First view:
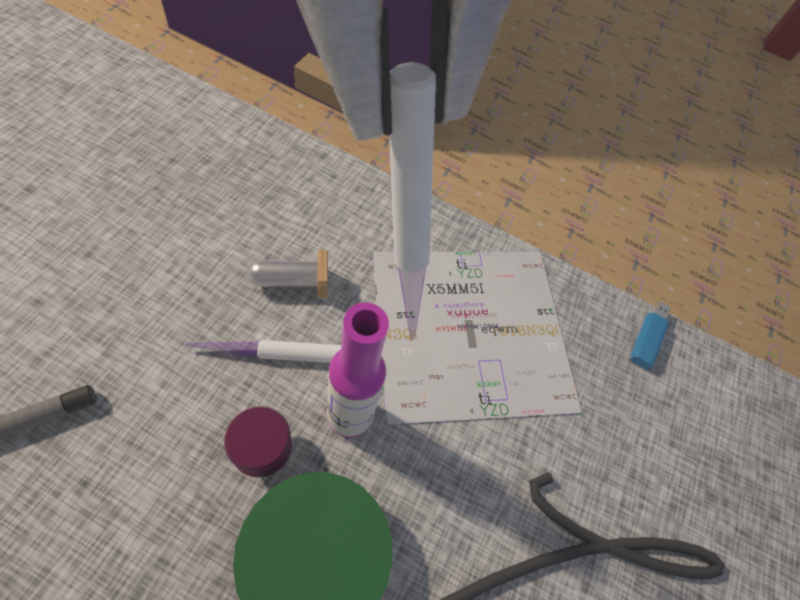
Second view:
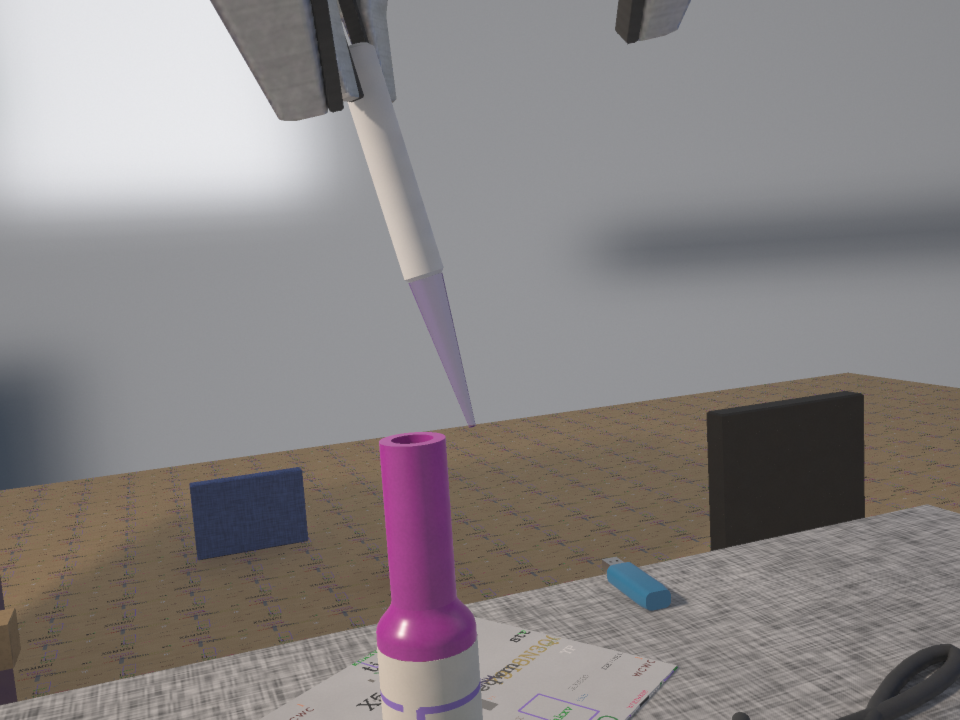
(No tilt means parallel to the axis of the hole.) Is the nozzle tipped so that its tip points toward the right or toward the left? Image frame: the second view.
Its tip points toward the right.

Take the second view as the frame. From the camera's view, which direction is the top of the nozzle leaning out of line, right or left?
Left

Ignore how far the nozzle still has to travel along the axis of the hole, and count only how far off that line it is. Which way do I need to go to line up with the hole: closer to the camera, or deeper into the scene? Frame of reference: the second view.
Closer to the camera.

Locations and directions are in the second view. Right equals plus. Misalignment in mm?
16 mm

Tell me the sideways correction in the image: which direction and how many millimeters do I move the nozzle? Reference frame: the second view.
Left, 16 mm
